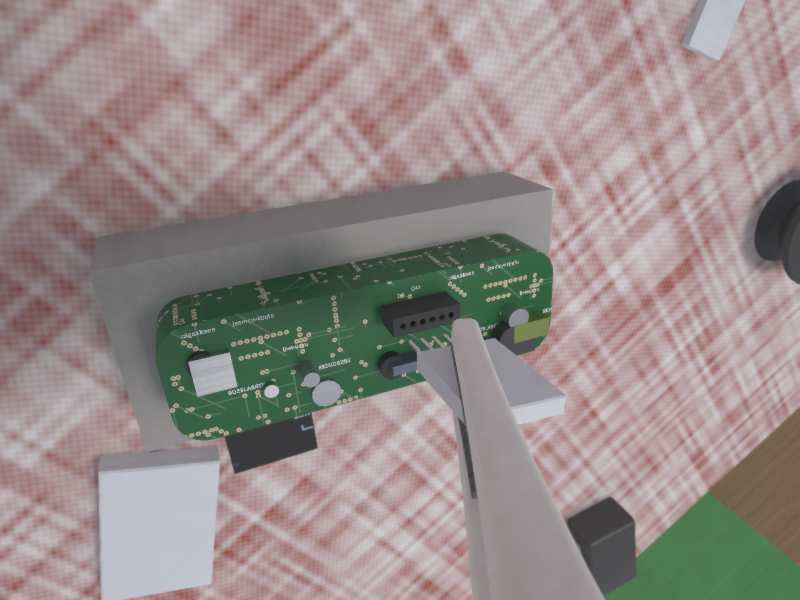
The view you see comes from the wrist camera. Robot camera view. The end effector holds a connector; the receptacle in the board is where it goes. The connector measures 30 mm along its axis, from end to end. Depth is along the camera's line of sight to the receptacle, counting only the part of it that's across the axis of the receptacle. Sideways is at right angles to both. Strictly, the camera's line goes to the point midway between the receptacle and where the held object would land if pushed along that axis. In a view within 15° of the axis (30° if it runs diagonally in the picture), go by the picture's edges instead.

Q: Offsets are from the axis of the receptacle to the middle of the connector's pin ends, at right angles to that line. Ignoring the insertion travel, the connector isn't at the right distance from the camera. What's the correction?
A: Move it farther from the camera.

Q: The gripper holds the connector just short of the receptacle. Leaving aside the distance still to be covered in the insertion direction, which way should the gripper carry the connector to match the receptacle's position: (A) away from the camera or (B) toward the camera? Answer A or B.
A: A

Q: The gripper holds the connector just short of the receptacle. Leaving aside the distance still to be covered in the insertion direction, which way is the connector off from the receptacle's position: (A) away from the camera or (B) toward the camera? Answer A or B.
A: B

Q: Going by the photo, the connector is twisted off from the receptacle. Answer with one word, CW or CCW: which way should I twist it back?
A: CCW

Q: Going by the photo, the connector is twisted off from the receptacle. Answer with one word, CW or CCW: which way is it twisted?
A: CW

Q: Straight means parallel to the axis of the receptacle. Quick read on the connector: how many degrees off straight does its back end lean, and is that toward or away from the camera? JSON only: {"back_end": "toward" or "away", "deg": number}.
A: {"back_end": "toward", "deg": 1.8}

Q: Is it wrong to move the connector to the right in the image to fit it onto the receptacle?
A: No
